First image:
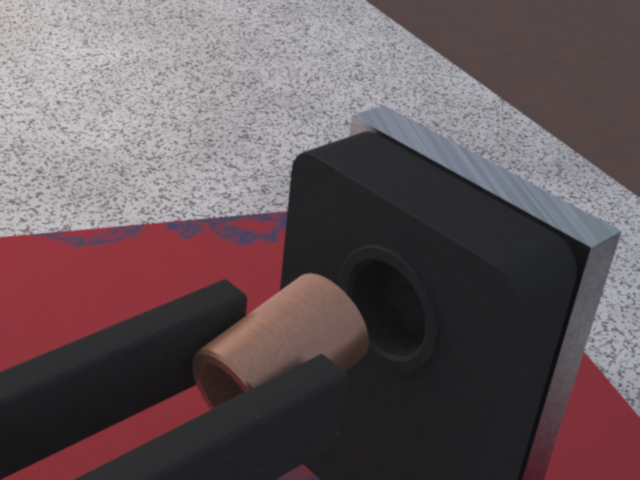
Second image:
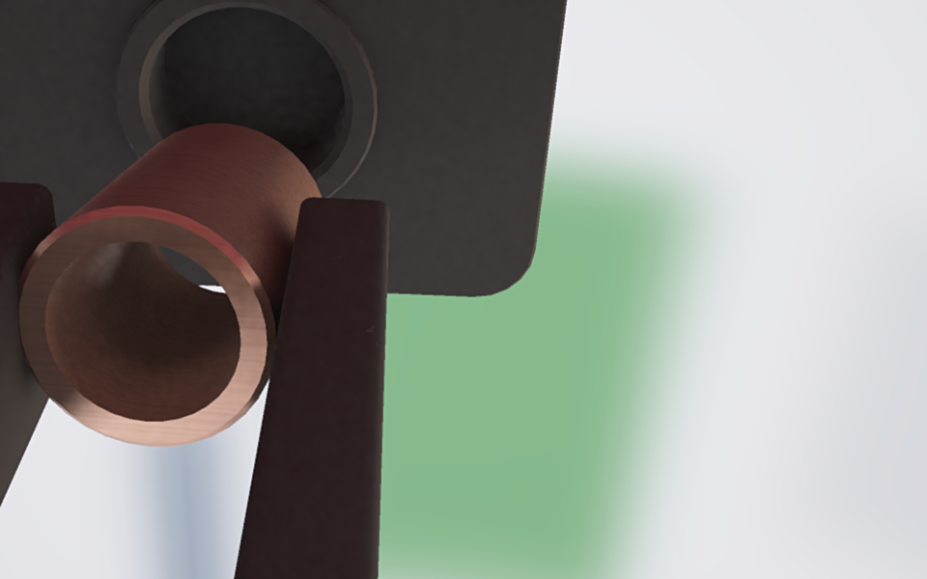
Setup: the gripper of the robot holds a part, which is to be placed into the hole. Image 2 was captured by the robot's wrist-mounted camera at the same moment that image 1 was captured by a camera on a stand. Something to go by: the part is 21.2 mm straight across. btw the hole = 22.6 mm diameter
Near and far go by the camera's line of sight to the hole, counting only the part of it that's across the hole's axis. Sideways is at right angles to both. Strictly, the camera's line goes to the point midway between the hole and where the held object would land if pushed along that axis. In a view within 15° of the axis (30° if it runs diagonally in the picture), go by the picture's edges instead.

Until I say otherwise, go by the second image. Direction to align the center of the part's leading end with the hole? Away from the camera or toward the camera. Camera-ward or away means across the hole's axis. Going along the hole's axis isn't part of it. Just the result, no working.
toward
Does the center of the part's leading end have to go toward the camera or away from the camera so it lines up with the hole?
toward
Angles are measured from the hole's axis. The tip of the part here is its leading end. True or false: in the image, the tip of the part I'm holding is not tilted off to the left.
True
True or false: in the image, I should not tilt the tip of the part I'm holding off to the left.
False
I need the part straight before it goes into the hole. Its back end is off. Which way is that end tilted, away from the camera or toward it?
Toward the camera.
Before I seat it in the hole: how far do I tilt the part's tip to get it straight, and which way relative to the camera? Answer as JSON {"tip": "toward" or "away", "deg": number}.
{"tip": "toward", "deg": 9}
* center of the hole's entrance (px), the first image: (384, 310)
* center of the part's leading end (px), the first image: (330, 317)
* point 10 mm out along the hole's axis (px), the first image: (352, 326)
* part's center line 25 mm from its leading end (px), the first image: (243, 385)
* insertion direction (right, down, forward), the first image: [0.73, -0.30, 0.61]
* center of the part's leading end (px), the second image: (225, 223)
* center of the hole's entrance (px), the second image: (246, 105)
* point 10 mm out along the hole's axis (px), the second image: (235, 141)
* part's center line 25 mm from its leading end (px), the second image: (158, 314)
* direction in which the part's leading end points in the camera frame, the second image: [0.03, -0.36, 0.93]
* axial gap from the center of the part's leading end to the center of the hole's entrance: 18 mm
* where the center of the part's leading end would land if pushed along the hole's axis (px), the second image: (246, 151)
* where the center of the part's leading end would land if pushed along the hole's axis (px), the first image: (388, 289)
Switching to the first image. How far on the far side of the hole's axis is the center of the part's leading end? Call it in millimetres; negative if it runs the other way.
-4
